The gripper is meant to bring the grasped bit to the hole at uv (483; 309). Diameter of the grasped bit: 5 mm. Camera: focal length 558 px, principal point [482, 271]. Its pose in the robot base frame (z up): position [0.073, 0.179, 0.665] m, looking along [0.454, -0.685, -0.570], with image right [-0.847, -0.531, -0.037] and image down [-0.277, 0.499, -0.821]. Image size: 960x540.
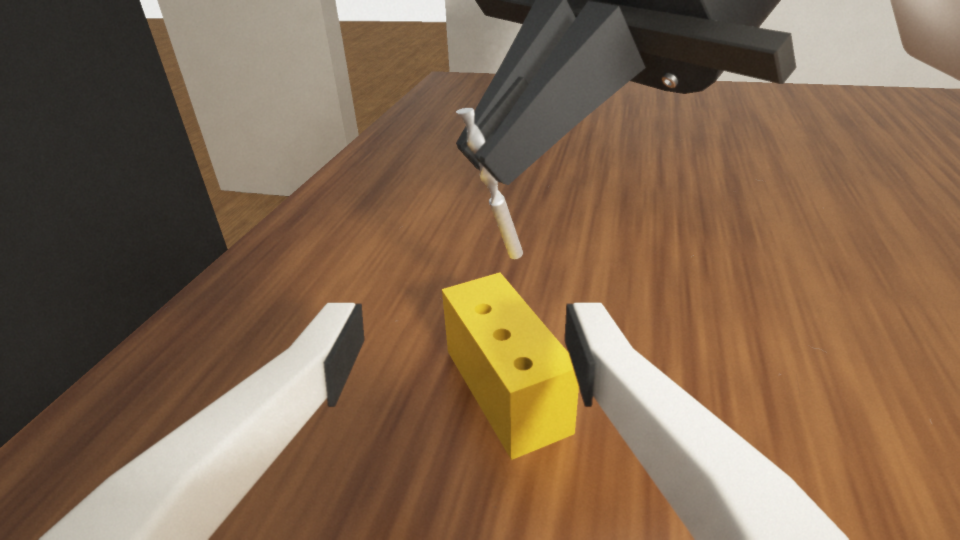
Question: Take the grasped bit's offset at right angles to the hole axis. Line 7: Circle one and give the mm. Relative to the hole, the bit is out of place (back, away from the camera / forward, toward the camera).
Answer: Back, away from the camera, 4.5 mm
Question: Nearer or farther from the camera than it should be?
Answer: farther
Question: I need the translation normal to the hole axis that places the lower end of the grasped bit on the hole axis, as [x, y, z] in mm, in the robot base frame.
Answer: [8.1, 10.3, 0.0]
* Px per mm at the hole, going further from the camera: 1.7
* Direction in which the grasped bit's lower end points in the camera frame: [0.27, 0.62, 0.73]
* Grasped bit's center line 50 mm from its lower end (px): [475, 141]
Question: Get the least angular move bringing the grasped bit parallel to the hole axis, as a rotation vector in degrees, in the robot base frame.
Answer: [20, -4, 0]
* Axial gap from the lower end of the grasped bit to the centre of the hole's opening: 20.3 mm
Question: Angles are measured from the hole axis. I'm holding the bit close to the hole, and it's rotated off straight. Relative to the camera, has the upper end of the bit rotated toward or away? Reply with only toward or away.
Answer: toward
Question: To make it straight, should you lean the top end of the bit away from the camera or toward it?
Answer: away
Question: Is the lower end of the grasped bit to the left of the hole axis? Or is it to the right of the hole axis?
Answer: Right
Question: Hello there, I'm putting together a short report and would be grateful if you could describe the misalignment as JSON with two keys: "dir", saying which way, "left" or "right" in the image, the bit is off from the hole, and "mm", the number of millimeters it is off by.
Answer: {"dir": "right", "mm": 12.2}
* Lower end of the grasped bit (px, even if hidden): [516, 254]
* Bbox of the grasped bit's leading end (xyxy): [510, 250, 521, 259]
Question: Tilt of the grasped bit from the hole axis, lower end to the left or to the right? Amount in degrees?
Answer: Right, 14 degrees
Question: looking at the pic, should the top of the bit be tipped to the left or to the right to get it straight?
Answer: right
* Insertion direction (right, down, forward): [0.04, 0.82, 0.57]
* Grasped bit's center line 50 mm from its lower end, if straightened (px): [515, 114]
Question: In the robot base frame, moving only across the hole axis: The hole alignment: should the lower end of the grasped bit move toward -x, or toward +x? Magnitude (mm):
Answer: +x, 8.1 mm
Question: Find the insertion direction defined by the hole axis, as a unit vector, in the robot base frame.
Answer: [0.00, 0.00, -1.00]
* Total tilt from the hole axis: 20 degrees
